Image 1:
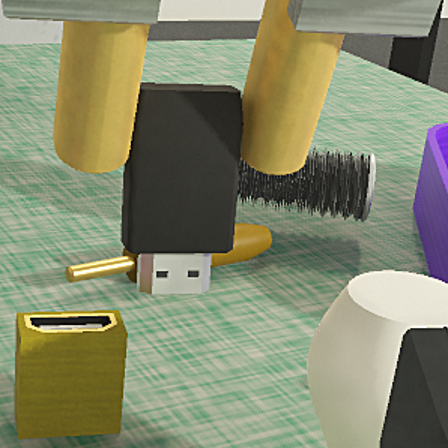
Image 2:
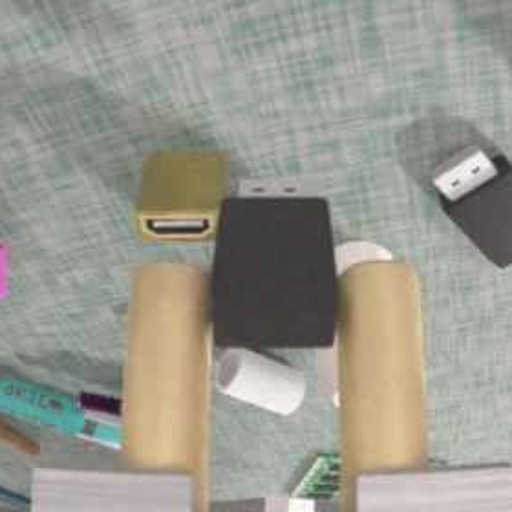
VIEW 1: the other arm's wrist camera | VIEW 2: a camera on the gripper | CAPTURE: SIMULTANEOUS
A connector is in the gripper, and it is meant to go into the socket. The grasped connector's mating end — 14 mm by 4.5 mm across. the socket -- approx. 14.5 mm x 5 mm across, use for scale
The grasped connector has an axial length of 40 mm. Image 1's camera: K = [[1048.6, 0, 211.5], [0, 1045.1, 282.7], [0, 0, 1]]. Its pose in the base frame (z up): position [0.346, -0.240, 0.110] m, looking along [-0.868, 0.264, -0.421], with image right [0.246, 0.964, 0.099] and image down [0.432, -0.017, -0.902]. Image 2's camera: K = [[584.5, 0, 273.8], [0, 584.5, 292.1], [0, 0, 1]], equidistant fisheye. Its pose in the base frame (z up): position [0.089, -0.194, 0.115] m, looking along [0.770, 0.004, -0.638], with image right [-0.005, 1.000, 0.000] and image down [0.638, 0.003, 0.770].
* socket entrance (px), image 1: (71, 323)
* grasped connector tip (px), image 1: (173, 291)
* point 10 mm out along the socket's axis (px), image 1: (73, 273)
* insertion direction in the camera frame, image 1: [-0.10, 0.90, 0.42]
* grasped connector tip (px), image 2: (274, 187)
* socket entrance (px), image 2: (177, 226)
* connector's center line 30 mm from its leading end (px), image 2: (274, 288)
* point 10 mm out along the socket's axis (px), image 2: (172, 259)
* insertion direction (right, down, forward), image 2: [0.00, -0.77, 0.64]
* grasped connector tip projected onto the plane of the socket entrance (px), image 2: (274, 186)
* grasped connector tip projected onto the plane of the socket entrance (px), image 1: (173, 292)
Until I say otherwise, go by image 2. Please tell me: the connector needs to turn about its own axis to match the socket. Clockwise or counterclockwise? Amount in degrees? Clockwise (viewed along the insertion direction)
0°
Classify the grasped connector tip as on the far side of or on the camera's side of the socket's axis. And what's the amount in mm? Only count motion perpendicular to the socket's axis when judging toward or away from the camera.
camera's side, 14.0 mm
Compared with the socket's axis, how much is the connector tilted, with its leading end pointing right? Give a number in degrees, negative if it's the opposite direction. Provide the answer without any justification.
1
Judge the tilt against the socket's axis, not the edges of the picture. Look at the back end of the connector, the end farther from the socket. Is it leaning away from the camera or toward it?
Toward it
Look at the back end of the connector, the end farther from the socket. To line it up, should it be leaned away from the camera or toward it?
Away
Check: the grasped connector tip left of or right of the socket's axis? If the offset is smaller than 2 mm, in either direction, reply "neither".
right
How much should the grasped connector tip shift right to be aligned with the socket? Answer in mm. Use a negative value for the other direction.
-19.9
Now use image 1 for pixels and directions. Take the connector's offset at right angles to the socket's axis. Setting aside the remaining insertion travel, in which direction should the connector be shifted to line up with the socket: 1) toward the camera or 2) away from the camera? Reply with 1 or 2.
1
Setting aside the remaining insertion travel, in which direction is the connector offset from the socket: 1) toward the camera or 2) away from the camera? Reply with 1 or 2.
2
